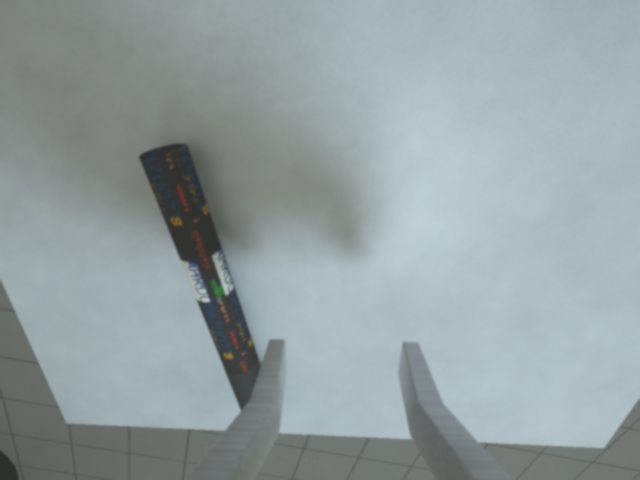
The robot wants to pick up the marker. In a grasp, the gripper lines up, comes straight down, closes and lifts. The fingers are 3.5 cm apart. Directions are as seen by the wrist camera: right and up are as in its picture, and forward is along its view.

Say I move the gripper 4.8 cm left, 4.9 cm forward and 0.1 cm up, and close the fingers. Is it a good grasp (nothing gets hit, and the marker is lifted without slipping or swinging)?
Yes

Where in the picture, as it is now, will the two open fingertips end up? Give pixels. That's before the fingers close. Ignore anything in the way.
(186, 318) and (265, 320)

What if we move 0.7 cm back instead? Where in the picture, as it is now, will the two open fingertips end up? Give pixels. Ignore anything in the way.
(283, 364) and (405, 366)
